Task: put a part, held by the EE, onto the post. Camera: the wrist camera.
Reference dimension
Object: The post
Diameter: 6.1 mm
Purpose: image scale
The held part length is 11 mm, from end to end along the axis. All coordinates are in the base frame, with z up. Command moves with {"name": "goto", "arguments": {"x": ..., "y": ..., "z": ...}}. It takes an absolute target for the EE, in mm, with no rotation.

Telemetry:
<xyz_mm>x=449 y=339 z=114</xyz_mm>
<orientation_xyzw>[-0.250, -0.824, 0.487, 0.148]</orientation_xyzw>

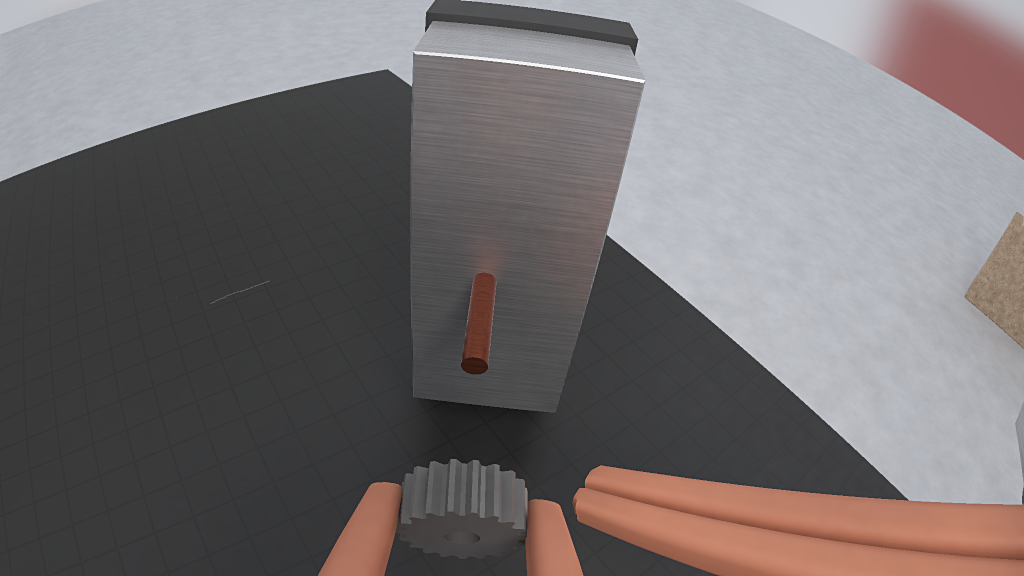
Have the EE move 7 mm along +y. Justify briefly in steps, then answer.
Now at x=449 y=339 z=114
Move by x=0 y=7 z=0
x: 449 + 0 = 449
y: 339 + 7 = 346
z: 114 + 0 = 114
Answer: {"name": "goto", "arguments": {"x": 449, "y": 346, "z": 114}}
